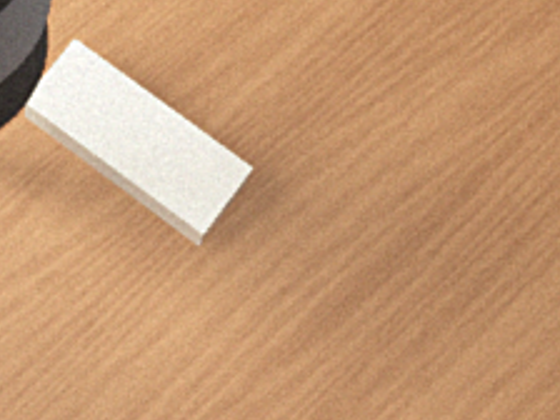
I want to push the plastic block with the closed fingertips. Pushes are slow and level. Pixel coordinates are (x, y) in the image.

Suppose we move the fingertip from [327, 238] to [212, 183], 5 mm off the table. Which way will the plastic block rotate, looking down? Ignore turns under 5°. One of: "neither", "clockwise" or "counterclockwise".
neither

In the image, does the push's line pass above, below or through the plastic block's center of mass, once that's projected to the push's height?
Through it

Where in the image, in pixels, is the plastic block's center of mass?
[136, 141]

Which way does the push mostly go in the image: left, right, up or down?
left
